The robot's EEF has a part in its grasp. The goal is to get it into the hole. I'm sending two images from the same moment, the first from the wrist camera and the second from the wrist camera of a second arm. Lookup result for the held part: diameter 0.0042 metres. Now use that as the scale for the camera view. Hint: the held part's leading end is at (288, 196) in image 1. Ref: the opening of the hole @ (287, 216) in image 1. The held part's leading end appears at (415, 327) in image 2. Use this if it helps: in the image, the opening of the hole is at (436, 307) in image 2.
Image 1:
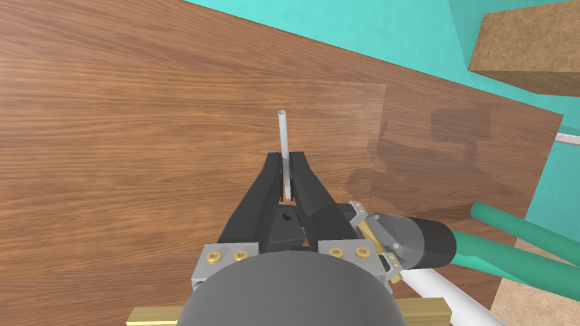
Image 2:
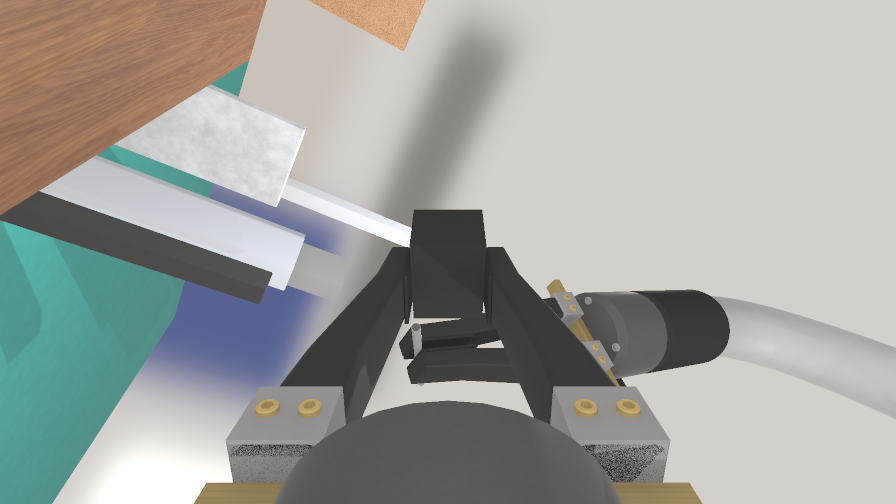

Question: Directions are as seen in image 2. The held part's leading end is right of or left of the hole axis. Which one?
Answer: left

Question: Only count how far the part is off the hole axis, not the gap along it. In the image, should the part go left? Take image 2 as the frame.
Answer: No

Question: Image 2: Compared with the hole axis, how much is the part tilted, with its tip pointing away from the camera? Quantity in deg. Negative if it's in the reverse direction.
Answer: -21.7
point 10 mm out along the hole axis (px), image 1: (291, 207)
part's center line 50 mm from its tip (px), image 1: (284, 147)
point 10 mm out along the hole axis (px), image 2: (436, 324)
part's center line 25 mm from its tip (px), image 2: (417, 348)
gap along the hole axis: 11 mm
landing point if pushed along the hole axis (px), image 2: (414, 308)
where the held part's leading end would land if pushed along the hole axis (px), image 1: (283, 206)
